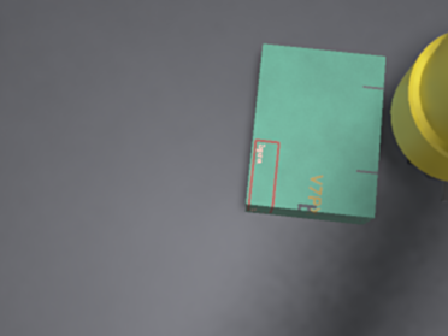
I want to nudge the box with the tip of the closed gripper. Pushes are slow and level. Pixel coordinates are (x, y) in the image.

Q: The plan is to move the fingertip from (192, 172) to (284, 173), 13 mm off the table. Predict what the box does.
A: It slides, and turns counterclockwise by about 10° (seen from above).
